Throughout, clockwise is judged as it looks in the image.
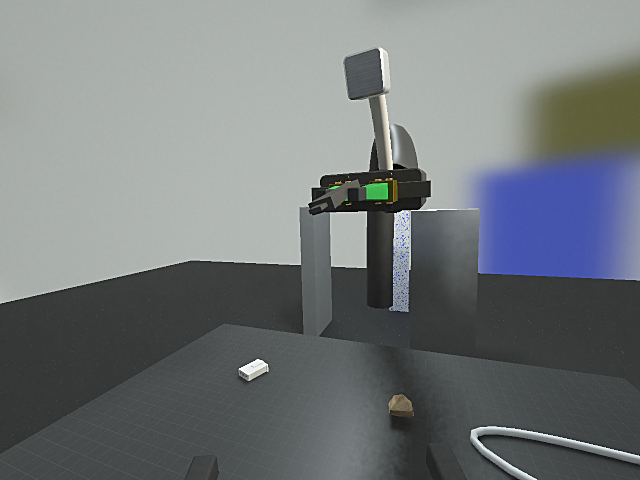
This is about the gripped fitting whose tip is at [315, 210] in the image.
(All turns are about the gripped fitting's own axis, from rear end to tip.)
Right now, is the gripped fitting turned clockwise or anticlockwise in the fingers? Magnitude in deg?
anticlockwise, 15°
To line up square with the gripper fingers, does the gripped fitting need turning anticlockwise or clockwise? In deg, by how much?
clockwise, 15°
